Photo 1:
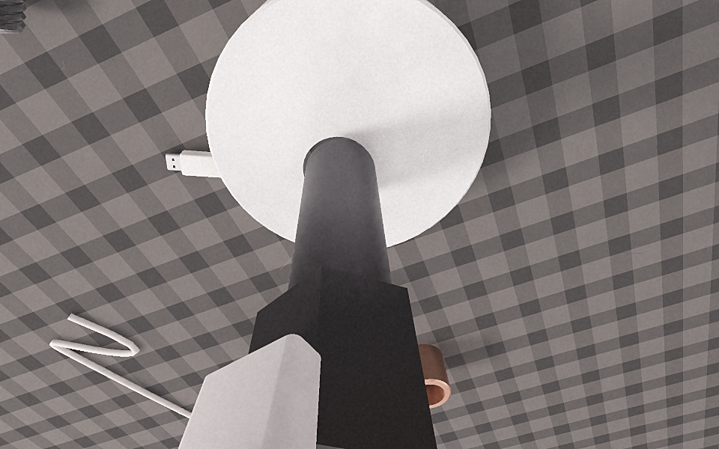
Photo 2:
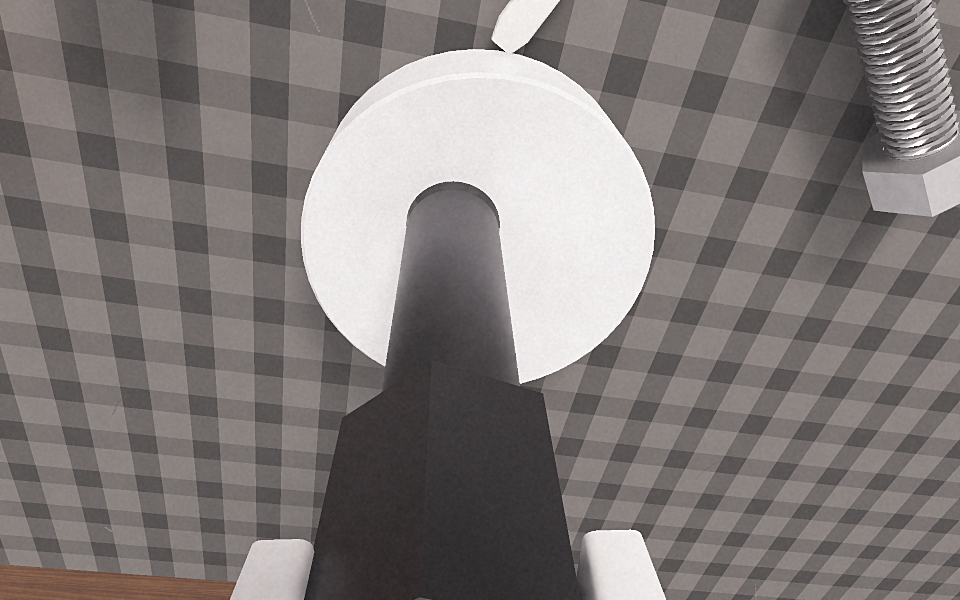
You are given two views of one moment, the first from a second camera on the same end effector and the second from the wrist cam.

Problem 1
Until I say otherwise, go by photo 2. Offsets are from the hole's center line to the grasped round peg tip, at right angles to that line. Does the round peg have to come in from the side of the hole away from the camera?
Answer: Yes
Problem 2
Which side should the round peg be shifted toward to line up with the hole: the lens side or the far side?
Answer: the lens side
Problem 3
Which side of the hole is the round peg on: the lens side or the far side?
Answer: the far side
